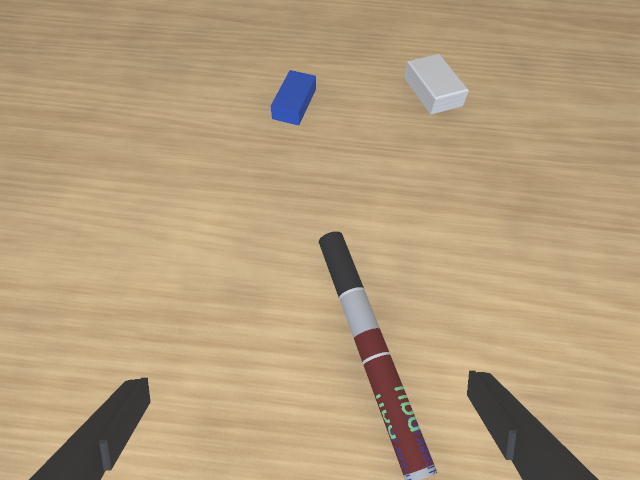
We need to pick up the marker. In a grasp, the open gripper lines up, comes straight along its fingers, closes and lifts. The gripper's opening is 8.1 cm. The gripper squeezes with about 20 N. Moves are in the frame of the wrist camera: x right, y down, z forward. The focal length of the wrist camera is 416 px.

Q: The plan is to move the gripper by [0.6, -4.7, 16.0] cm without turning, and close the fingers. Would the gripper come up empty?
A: Yes

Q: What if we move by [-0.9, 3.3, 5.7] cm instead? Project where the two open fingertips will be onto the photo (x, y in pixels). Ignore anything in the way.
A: [187, 421] and [394, 416]

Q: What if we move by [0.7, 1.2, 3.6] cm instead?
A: [212, 387] and [449, 382]

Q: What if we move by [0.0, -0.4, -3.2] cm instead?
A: [75, 430] and [529, 419]

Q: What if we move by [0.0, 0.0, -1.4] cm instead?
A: [124, 412] and [490, 404]

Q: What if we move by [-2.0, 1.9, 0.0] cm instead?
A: [69, 465] and [388, 456]

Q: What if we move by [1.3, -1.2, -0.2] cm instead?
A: [197, 344] and [519, 338]

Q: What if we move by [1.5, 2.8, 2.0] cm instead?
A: [226, 459] and [492, 452]
